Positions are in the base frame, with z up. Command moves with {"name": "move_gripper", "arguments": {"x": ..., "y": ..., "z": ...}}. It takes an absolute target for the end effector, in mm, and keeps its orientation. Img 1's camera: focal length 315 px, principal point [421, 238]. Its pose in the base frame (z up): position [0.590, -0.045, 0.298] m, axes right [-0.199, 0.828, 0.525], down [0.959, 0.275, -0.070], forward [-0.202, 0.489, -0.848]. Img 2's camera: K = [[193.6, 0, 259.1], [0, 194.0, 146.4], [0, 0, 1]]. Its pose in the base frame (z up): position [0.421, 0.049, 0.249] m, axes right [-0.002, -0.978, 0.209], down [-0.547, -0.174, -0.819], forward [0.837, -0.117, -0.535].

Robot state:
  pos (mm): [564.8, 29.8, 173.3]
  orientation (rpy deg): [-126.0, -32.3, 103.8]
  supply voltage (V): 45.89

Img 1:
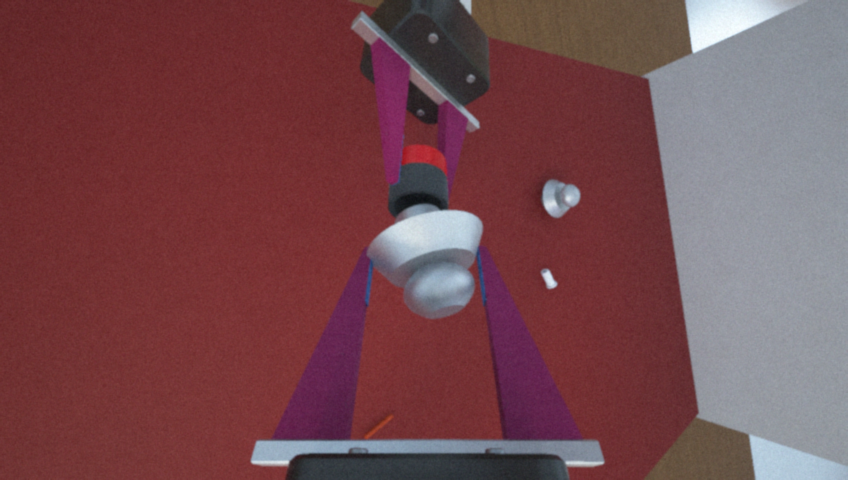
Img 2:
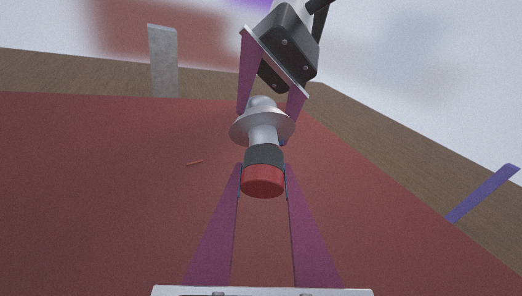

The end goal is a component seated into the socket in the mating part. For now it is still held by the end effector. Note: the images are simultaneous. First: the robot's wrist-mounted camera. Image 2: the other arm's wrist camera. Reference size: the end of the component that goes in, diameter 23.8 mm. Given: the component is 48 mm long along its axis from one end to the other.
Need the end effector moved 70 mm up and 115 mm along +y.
{"name": "move_gripper", "arguments": {"x": 564.8, "y": 144.8, "z": 243.3}}
